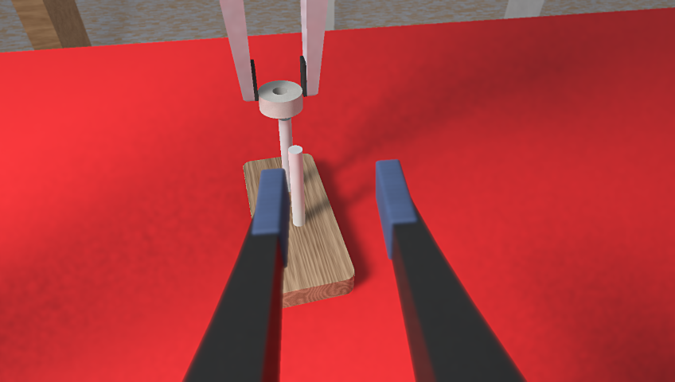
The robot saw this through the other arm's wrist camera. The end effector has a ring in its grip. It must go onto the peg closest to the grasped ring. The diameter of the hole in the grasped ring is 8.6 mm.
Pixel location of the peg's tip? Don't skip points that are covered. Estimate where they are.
[284, 117]

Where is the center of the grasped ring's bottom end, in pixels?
[281, 107]

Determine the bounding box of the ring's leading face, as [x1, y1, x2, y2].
[259, 96, 302, 119]

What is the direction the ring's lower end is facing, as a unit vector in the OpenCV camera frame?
[-0.02, 0.75, 0.66]

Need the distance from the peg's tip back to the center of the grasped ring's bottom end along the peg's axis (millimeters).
7.0 mm

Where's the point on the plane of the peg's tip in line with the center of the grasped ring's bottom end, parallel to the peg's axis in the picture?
[282, 117]

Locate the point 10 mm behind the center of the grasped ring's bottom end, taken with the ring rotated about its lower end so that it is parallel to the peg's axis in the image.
[280, 92]

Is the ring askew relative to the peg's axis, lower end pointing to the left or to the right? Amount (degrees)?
0°

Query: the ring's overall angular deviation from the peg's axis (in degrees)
0°
